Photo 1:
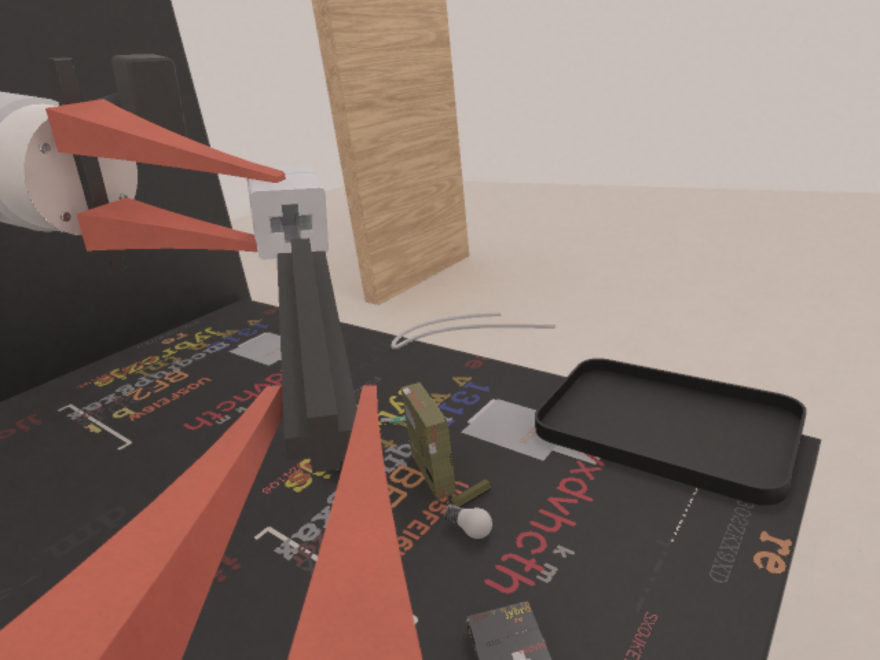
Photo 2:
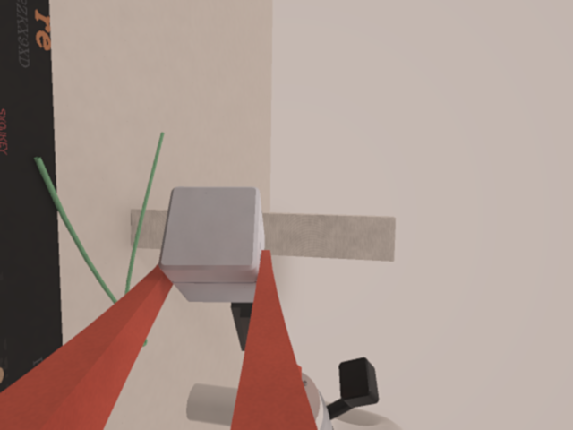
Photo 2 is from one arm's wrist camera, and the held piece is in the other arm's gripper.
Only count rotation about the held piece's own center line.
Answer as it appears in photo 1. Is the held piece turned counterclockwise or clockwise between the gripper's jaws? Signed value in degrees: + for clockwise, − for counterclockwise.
2
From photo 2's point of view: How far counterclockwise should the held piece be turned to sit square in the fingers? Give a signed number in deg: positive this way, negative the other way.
-2
